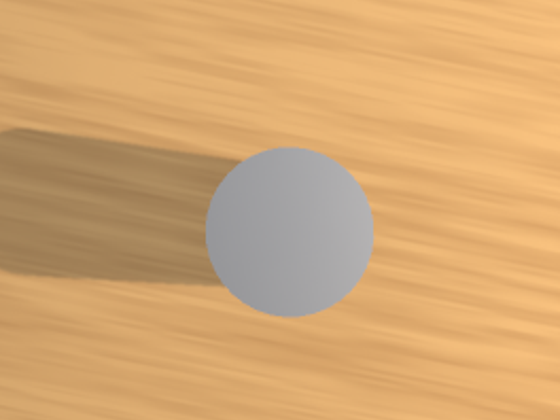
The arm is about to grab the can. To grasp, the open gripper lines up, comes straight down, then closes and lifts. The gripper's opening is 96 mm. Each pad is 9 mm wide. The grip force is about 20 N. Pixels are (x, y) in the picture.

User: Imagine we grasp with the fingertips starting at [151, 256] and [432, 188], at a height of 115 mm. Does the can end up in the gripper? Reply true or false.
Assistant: true
